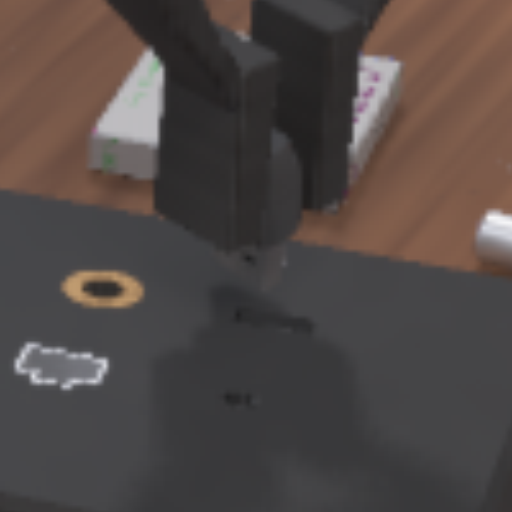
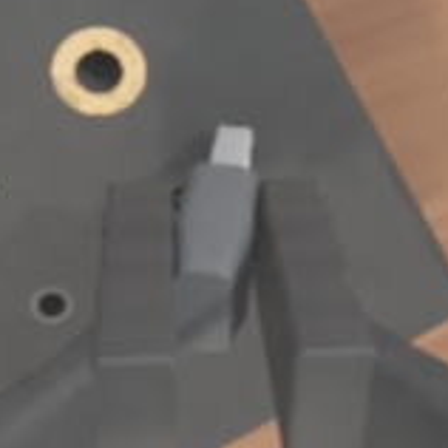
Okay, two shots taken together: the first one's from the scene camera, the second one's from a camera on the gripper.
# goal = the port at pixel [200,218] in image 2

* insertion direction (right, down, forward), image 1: [0.02, 0.88, 0.47]
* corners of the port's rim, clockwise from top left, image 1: (239, 306), (317, 320), (310, 334), (232, 320)
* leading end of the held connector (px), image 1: (245, 267)
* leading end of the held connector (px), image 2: (233, 162)

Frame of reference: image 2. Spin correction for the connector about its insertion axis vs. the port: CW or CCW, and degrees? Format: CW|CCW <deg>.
CCW 31

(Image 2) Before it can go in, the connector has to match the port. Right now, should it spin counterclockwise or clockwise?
counterclockwise

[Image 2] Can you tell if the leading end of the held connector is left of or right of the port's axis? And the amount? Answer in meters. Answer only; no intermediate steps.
right, 0.0067 m

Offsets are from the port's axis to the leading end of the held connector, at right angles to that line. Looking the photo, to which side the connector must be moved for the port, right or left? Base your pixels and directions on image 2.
Left

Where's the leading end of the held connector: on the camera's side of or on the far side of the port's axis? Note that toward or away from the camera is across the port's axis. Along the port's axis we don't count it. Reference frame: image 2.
camera's side

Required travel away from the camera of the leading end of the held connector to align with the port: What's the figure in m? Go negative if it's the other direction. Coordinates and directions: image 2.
0.0093

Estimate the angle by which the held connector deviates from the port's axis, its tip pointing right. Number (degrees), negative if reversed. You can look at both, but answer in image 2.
16

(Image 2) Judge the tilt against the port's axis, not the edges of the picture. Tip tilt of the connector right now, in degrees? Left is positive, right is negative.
-16°
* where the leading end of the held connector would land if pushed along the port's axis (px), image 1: (243, 286)
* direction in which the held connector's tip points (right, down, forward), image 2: [0.09, -0.52, 0.85]
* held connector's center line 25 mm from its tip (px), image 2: (208, 283)
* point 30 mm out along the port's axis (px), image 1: (292, 150)
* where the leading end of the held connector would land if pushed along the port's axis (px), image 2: (230, 152)
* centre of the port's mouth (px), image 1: (274, 320)

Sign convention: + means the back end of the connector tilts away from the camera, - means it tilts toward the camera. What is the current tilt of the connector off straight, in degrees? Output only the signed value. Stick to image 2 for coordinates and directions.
+6
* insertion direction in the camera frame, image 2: [-0.17, -0.37, 0.91]
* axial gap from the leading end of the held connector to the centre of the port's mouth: 0.0034 m
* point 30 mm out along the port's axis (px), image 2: (227, 343)
